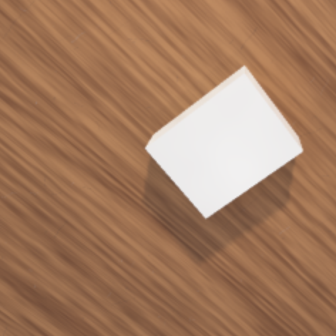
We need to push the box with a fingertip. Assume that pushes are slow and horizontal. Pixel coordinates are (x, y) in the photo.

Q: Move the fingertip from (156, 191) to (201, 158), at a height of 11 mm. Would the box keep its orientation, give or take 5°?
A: Yes
